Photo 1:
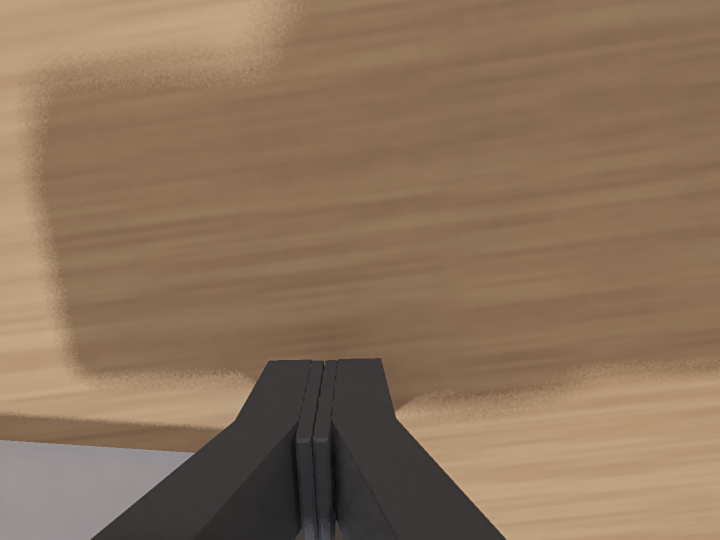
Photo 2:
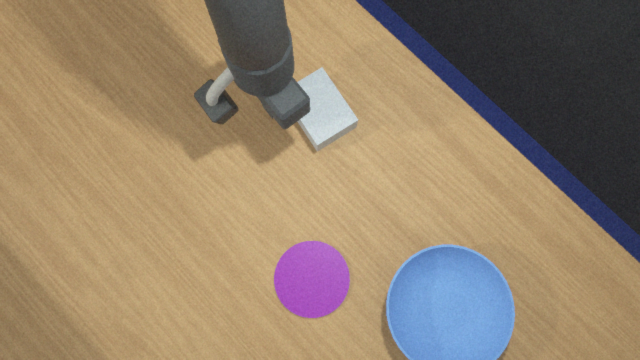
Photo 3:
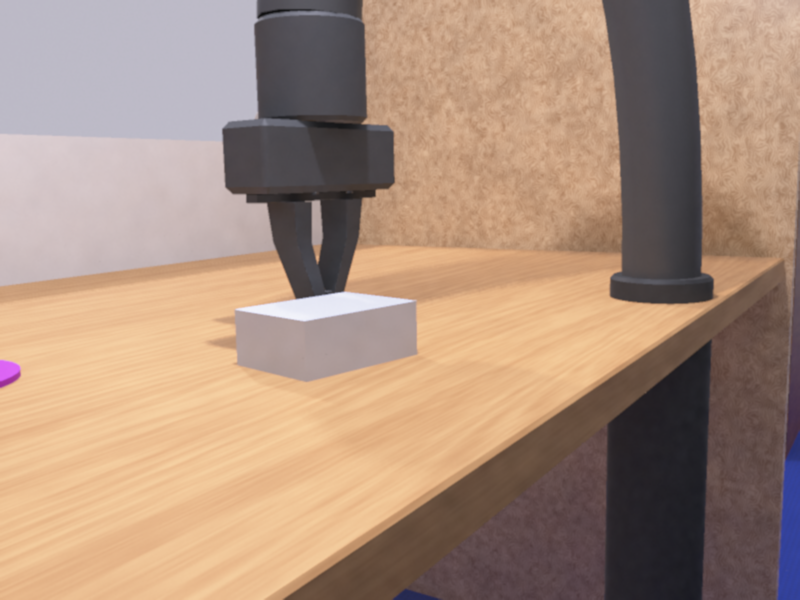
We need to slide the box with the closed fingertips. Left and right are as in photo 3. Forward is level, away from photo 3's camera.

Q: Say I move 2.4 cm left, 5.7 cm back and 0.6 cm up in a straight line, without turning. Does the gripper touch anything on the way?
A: Yes.
